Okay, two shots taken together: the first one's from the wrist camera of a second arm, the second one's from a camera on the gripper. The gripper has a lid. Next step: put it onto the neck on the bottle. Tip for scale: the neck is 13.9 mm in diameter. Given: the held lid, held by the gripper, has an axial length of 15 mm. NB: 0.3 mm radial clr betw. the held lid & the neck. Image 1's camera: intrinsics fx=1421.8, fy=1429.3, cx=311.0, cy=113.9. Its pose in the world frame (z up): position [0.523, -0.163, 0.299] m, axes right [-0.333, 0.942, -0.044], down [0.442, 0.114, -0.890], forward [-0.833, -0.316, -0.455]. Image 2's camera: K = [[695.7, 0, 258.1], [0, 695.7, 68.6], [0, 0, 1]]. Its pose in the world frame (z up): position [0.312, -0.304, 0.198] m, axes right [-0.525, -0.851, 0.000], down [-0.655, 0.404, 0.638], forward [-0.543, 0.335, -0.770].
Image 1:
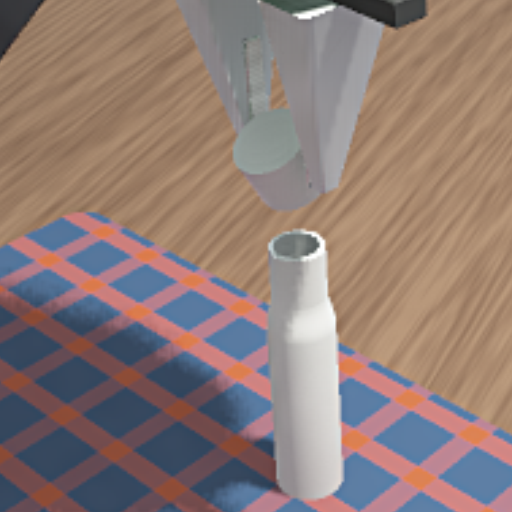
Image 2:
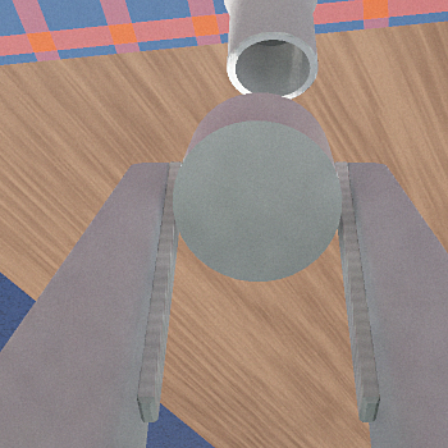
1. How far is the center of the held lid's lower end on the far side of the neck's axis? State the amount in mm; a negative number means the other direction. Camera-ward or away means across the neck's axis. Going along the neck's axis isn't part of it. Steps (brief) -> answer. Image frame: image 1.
Image 1: leading end at x=296, y=178, neck at x=296, y=245
Image 2: leading end at x=259, y=161, neck at x=272, y=69
Let g be the gap along the axis, d the offset away from image 1's camera, and s the offset to the right in image 1
s ≈ 0.9 mm
In image 1 it looks 15.3 mm out along the axis: 0.85 g + 0.53 d = 15.3
In image 2 it looks -2.0 mm across the axis (right is positive): 0.78 d - 0.62 s = -2.0
Solving: g = 19.2 mm, d = -1.8 mm
=> -1.8
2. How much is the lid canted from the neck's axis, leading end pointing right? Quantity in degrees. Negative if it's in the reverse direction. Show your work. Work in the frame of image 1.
Leading end at x=296, y=178
10 mm back along its center line: x=278, y=153
If it were straight, that would be at x=294, y=140
The difference has a component of 16.8 px left
At about 4.37 px/mm, that's 16.8 / 4.37 = 3.8 mm
Its tail end leans asin(3.8 / 10) = 22° that way, so its leading end points right
=> 22
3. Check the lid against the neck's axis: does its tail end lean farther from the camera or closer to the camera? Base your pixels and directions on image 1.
Closer
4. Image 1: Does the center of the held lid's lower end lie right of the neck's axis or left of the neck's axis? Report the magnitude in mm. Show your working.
Leading end at x=296, y=178, neck at x=296, y=245
Gap along the axis ≈ 19.2 mm
Pushed straight on, it lands at x=300, y=249
Its miss has a component of 3.8 px right
Scale that way ≈ 4.17 px/mm
Offset = 3.8 / 4.17 = 0.9 mm
=> Right, 0.9 mm
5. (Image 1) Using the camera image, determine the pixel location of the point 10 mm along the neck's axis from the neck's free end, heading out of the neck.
x=294, y=209
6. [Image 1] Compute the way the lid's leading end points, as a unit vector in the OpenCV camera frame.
[0.41, 0.61, 0.68]
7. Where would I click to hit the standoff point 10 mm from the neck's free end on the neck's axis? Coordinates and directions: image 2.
x=273, y=114
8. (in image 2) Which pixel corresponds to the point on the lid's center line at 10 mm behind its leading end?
x=258, y=188
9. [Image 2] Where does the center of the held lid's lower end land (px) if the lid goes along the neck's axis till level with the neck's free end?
x=259, y=67
